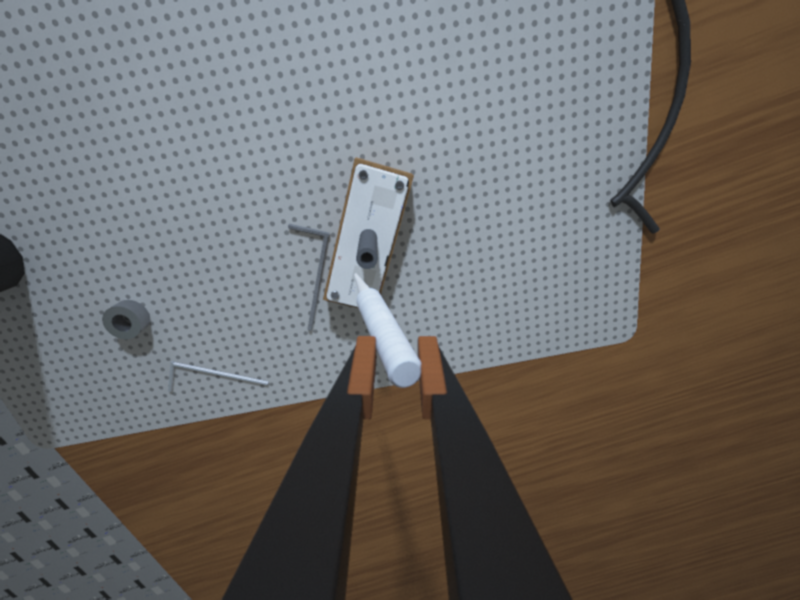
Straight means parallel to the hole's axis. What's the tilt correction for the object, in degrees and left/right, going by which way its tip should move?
12° right
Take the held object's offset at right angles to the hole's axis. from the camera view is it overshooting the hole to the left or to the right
to the left
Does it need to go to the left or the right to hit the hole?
right
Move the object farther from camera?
No
